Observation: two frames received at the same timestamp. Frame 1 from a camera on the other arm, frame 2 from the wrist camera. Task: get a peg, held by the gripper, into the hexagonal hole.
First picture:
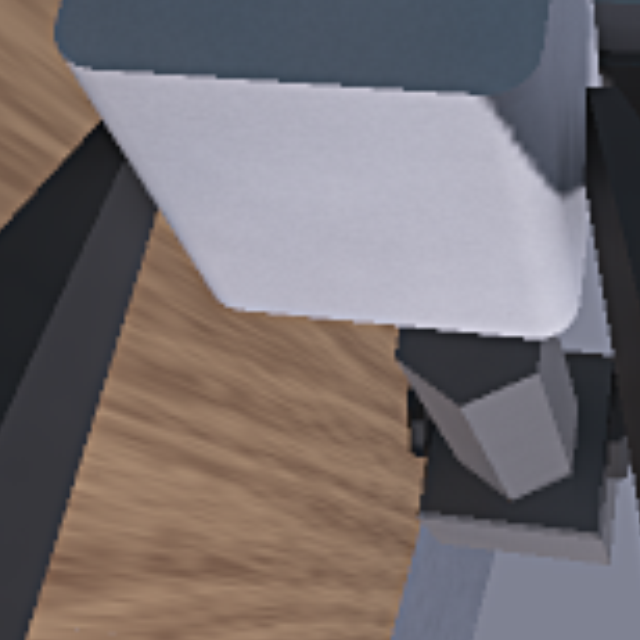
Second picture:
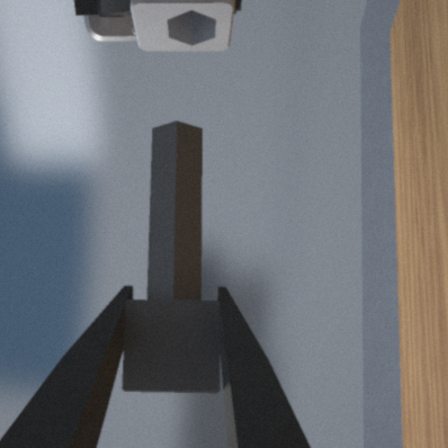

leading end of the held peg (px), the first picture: [470, 325]
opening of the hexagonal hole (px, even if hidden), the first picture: [376, 185]
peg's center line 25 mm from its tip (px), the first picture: [488, 365]
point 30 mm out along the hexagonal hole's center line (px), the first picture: [410, 276]
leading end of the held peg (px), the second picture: [177, 135]
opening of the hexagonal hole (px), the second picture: [191, 28]
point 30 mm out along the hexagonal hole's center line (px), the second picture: [191, 88]
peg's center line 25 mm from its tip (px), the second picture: [176, 186]
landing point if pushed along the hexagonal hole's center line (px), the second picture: [179, 25]
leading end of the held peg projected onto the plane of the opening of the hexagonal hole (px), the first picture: [424, 170]
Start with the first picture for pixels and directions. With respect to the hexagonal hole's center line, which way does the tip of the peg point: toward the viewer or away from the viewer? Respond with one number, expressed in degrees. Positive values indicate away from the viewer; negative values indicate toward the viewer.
-5
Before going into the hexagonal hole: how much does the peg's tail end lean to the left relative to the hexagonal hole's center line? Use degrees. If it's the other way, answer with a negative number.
-2
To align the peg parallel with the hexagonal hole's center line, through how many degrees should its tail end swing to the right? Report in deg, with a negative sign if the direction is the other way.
-2
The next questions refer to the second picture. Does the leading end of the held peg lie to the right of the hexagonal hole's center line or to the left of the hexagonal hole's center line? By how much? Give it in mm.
left, 5.9 mm
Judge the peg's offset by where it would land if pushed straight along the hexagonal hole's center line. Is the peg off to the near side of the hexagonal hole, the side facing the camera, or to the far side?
near
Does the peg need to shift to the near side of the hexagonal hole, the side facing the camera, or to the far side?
far
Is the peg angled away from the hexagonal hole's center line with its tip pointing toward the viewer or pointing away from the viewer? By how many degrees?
away, 5 degrees
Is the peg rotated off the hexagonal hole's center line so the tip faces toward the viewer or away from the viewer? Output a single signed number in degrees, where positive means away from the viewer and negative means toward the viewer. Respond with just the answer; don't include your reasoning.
5
